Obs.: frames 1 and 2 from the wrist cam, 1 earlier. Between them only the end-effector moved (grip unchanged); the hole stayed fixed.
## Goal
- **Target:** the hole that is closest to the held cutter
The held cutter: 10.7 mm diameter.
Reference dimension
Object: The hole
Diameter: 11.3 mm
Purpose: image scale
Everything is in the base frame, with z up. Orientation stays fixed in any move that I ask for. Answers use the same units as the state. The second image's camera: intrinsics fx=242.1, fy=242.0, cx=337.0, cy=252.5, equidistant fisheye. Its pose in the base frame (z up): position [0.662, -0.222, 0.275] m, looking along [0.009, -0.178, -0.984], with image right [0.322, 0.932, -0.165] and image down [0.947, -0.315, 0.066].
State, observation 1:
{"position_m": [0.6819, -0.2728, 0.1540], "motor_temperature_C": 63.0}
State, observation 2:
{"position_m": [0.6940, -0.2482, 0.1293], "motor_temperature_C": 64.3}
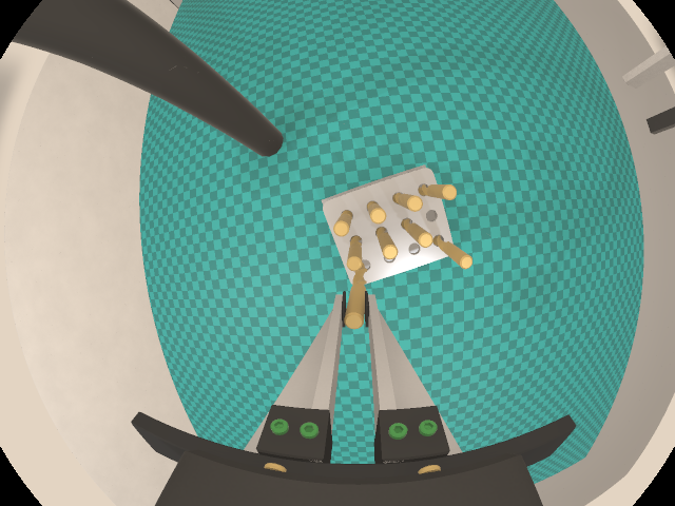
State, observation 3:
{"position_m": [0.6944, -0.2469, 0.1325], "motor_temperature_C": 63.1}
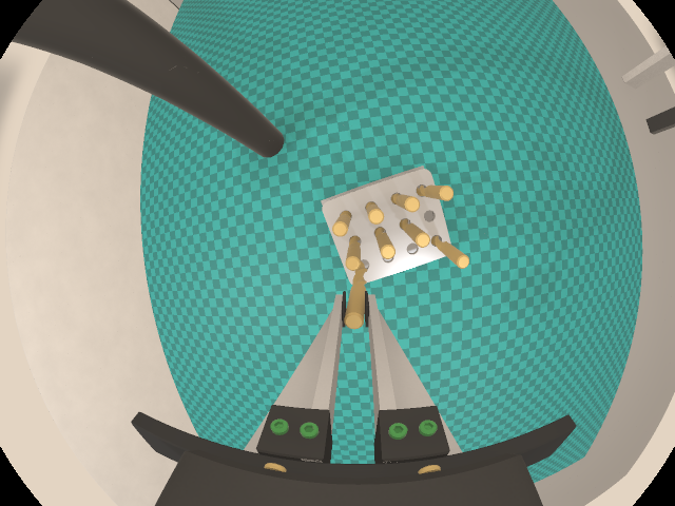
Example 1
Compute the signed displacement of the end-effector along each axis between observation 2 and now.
[0.0004, 0.0013, 0.0032]
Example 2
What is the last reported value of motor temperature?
63.1 C
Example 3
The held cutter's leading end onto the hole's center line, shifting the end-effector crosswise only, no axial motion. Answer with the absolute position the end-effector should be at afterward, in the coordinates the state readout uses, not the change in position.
[0.7024, -0.2477, 0.1307]
